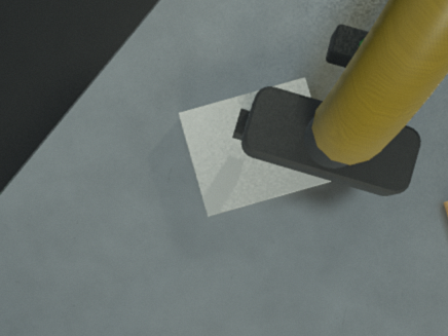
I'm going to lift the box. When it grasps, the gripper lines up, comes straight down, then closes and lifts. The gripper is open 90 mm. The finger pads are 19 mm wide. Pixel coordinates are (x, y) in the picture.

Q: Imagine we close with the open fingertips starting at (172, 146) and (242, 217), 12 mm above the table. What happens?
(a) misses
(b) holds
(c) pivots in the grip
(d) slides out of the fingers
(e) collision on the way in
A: d
